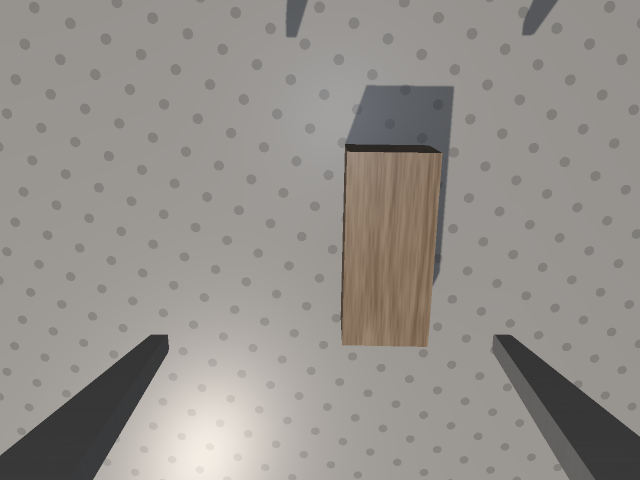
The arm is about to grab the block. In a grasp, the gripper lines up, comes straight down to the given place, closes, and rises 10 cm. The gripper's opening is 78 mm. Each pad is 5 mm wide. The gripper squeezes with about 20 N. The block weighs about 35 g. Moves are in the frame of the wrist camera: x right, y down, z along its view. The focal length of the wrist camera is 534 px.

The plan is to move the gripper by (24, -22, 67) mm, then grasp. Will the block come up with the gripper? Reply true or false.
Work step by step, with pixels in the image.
Open fingertips: (284, 246) and (497, 245)
Their height above the table: 20 mm
Way in: clear.
The fingers overlap it by 5 mm from their tips.
Width at the pads: 31 mm
Once gripped, the pads press on it head-on.
Weight: about 35 g
Center of mass: (385, 244), 2 mm horizontally from the middle of where it's gripped
The pads can hold that.
Answer: true
